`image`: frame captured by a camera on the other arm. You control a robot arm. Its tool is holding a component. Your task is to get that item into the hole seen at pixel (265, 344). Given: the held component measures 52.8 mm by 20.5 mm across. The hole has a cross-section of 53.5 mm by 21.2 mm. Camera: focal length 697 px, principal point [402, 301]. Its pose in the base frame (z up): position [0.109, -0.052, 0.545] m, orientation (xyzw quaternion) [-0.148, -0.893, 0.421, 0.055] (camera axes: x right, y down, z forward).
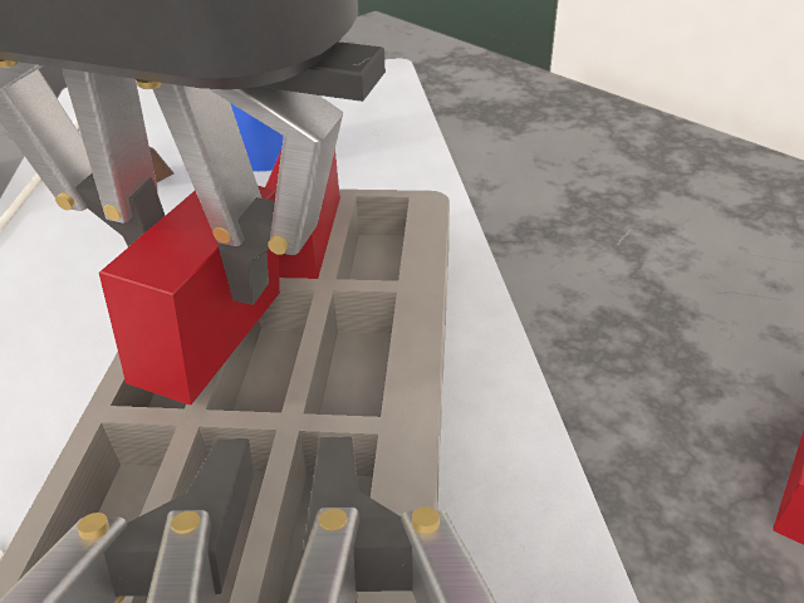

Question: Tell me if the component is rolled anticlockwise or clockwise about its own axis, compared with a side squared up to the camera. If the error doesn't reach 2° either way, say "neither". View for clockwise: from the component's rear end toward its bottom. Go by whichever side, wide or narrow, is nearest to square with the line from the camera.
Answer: Clockwise

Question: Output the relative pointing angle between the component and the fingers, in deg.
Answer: 8

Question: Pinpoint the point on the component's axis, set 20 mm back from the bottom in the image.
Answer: [202, 283]

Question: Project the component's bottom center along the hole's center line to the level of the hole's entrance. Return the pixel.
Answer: [211, 342]

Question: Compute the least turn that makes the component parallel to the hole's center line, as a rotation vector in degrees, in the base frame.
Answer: [2, 6, 0]

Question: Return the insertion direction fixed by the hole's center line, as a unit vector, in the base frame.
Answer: [0.00, 0.00, -1.00]

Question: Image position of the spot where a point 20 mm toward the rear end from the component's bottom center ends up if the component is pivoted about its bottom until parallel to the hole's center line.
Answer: [194, 283]

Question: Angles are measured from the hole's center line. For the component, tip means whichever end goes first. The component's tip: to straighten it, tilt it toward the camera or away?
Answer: Toward, by 2°.

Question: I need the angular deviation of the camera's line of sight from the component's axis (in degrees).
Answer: 48

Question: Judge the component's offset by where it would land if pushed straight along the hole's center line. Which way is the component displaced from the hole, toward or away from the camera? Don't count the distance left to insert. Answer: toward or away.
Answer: away

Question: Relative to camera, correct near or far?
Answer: Near

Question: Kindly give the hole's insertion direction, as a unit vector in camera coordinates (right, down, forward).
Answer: [0.03, 0.77, 0.64]

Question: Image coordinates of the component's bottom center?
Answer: [209, 335]

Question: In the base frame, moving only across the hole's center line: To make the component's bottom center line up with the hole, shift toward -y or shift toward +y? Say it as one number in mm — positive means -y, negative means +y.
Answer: -6.5

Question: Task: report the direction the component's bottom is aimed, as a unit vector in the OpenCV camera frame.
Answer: [-0.08, 0.76, 0.64]

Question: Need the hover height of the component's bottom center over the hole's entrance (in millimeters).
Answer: 2.9

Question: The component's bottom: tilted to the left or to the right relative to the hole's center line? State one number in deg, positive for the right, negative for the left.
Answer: -6

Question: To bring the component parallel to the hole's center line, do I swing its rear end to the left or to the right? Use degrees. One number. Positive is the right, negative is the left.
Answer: -6

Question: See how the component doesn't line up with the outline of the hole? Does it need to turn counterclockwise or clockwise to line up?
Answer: counterclockwise

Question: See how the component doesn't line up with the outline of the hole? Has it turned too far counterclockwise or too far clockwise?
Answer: clockwise
